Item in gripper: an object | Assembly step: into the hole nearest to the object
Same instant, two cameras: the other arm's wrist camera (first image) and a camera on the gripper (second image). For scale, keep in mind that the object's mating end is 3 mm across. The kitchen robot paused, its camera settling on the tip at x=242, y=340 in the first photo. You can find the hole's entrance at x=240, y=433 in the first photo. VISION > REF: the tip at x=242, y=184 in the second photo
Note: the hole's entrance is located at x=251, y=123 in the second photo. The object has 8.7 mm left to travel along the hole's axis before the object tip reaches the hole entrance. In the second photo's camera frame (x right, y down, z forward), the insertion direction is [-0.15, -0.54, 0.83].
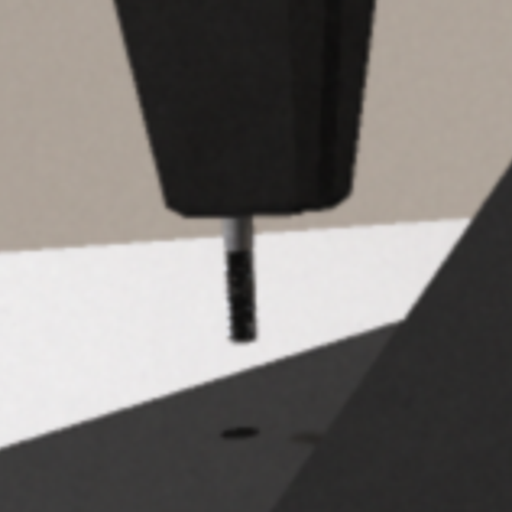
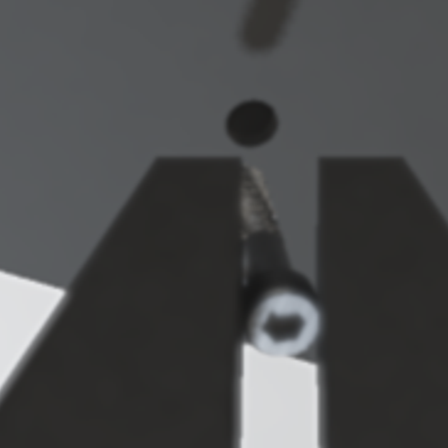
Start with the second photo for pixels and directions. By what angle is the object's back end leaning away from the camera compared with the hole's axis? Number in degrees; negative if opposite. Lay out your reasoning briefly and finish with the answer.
If it were straight, the object would be seen about 30° from end-on
It's seen about 28° from end-on
Its back end leans 30 - 28 = 2° closer to the camera, so its tip points farther from the camera
=> -2
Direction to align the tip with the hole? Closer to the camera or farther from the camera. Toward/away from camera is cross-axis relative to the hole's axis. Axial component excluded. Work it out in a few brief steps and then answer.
The second photo: tip at x=242, y=184, hole at x=251, y=123
The first photo: tip at x=242, y=340, hole at x=240, y=433
Let g be the gap along the axis, d the offset away from the second photo's camera, and s the offset to the right in the second photo
s ≈ -1.8 mm
In the second photo it looks 3.6 mm out along the axis: 0.48 g + 0.88 d + 0.01 s = 3.6
In the first photo it looks 8.8 mm out along the axis: 0.96 g + 0.05 d - 0.28 s = 8.8
Solving: g = 8.7 mm, d = -0.6 mm
=> Farther
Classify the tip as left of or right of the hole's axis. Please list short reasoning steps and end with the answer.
Tip at x=242, y=184, hole at x=251, y=123
Gap along the axis ≈ 8.7 mm
Pushed straight in, it lands at x=224, y=123
Its miss has a component of 26.1 px left
Scale that way ≈ 14.51 px/mm
Offset = 26.1 / 14.51 = 1.8 mm
=> Left
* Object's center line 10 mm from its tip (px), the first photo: x=238, y=237
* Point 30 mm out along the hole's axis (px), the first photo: x=214, y=122
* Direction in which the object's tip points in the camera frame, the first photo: [-0.01, 0.97, 0.23]
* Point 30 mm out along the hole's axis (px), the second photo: x=327, y=366
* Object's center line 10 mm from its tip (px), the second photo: x=263, y=257
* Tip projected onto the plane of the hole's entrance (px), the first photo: x=249, y=427
